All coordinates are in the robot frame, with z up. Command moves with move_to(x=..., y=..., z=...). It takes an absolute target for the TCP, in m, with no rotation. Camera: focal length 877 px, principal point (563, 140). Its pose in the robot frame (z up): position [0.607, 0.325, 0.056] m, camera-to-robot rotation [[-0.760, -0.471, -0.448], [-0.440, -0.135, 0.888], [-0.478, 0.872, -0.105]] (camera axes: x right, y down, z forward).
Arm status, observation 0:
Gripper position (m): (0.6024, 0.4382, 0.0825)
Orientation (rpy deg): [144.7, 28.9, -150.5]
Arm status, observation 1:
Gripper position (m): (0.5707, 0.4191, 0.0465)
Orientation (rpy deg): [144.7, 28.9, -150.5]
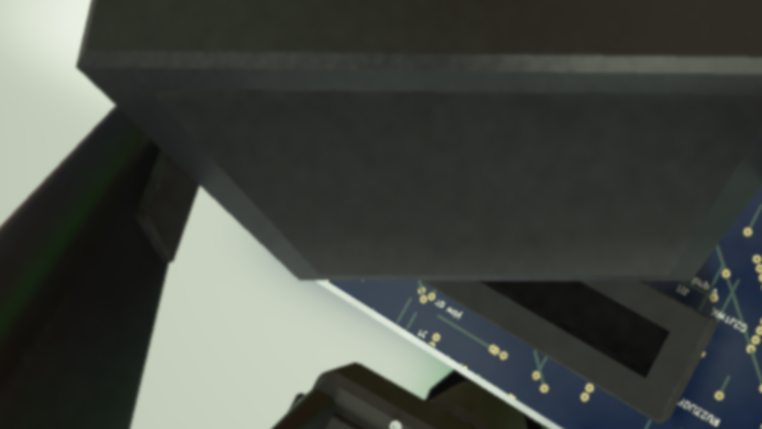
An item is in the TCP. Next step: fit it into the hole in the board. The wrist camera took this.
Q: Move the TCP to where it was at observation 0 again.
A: move_to(x=0.6024, y=0.4382, z=0.0825)
